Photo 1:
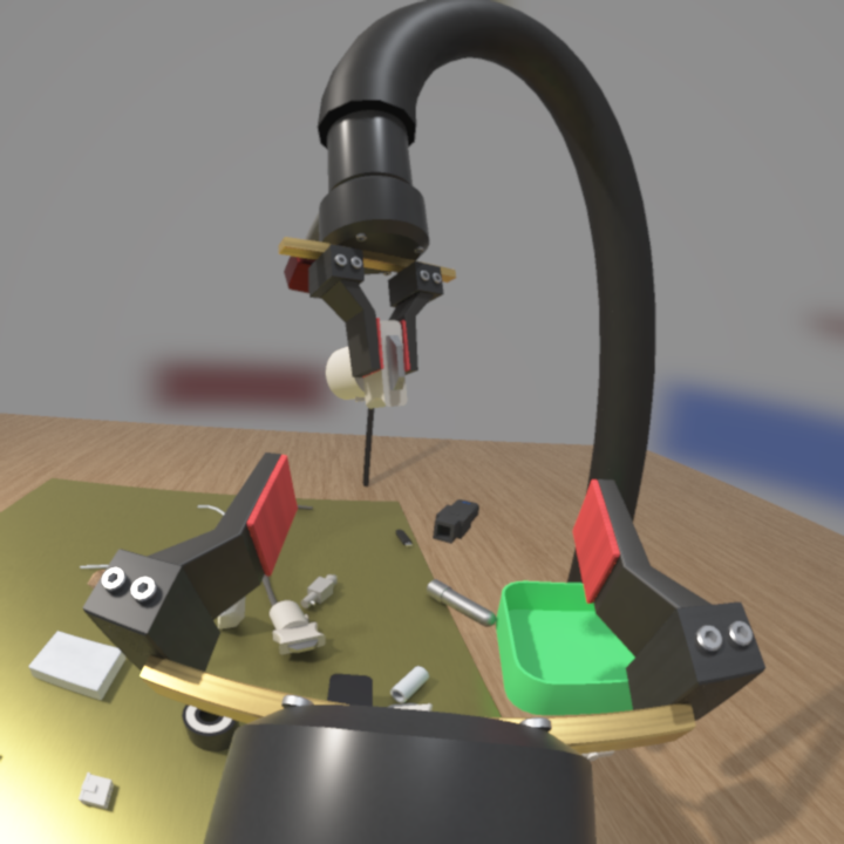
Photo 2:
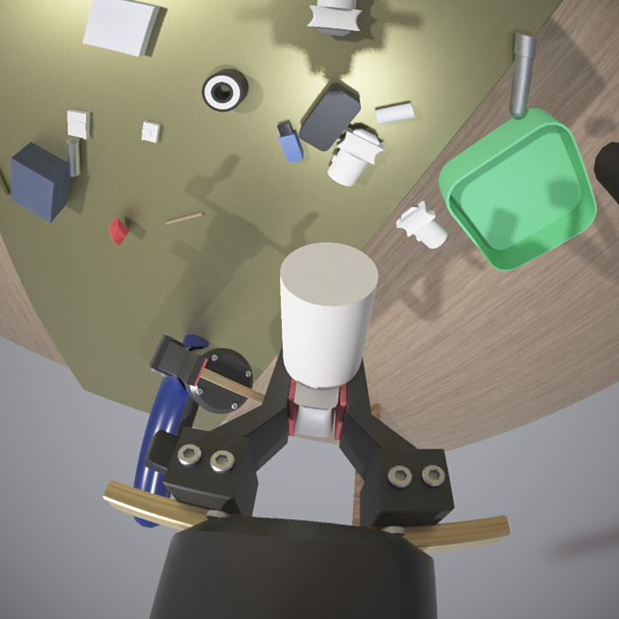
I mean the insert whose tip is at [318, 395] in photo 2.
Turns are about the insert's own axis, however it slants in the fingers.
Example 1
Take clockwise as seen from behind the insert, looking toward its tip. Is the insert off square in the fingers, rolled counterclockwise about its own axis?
no
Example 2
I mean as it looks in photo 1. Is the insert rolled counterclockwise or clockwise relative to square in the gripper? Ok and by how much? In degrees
3.7° counterclockwise
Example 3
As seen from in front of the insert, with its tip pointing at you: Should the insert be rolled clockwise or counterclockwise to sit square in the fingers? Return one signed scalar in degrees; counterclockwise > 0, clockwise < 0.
-3.7
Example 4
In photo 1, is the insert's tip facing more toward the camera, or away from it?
toward
